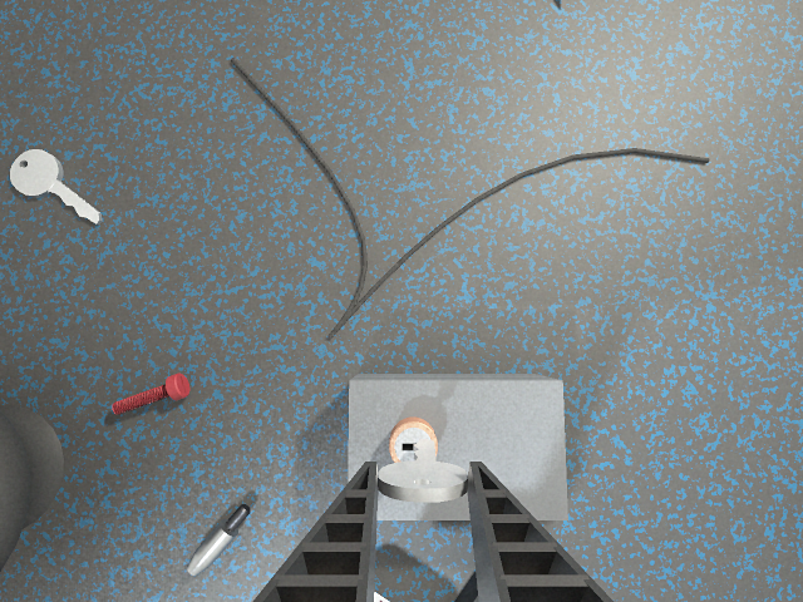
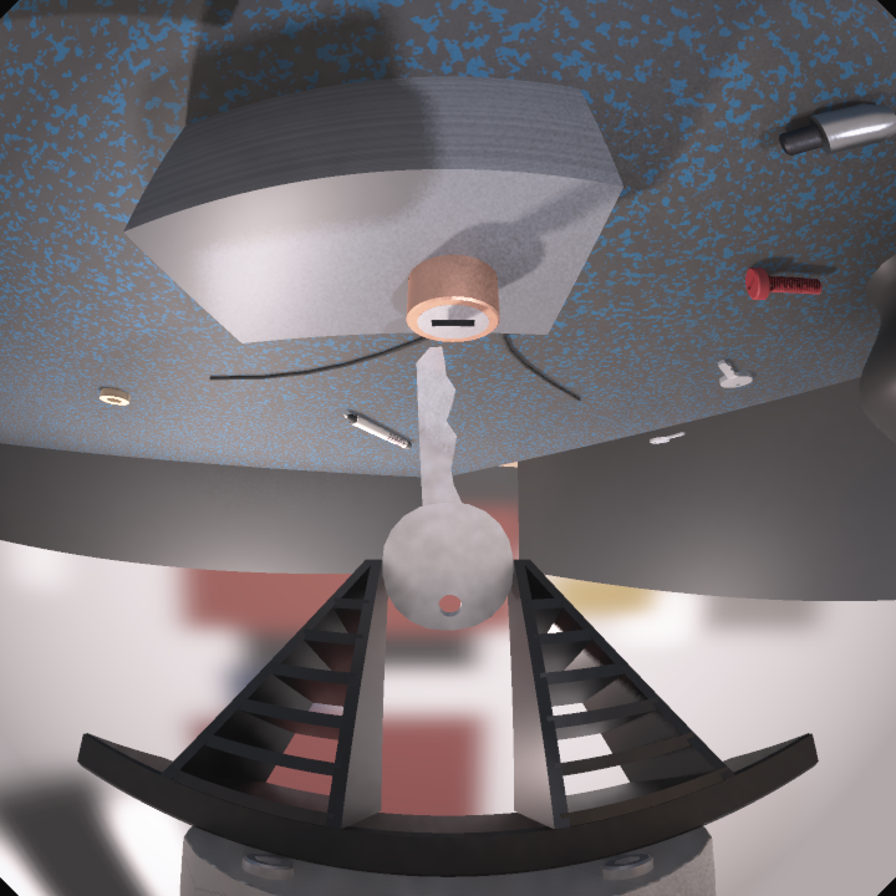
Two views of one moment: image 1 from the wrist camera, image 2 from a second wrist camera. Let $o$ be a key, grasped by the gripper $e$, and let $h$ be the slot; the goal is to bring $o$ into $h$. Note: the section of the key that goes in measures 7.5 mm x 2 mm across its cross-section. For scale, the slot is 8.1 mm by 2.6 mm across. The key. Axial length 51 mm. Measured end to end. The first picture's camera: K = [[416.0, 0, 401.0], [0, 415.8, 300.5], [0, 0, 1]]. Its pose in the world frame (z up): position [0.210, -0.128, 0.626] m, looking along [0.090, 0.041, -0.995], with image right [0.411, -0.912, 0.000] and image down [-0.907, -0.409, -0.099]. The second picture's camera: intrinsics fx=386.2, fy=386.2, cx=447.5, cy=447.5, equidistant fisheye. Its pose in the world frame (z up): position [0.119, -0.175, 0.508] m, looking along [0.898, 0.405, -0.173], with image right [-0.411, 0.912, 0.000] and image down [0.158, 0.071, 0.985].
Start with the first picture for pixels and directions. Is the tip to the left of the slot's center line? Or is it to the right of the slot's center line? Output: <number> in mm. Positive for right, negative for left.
+3.3
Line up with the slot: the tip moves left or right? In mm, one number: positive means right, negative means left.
-3.3
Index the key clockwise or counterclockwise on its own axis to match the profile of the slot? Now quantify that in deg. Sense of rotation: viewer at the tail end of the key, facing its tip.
0°
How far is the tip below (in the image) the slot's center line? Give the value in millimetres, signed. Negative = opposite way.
-2.8
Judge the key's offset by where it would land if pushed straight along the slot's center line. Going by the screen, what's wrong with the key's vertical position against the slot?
It's high
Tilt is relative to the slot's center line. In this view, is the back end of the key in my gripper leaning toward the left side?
Yes
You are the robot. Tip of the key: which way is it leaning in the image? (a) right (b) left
a
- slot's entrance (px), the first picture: (413, 446)
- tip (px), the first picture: (423, 441)
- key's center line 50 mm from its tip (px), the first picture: (422, 493)
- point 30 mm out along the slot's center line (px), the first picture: (416, 473)
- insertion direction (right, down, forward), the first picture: [0.00, 0.10, 1.00]
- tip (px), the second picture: (435, 349)
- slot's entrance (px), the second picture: (453, 322)
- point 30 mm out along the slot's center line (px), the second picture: (453, 483)
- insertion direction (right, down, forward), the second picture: [0.00, -0.98, 0.17]
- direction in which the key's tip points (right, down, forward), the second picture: [-0.06, -0.98, 0.17]
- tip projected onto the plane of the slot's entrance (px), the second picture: (436, 329)
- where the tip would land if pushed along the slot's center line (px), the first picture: (422, 438)
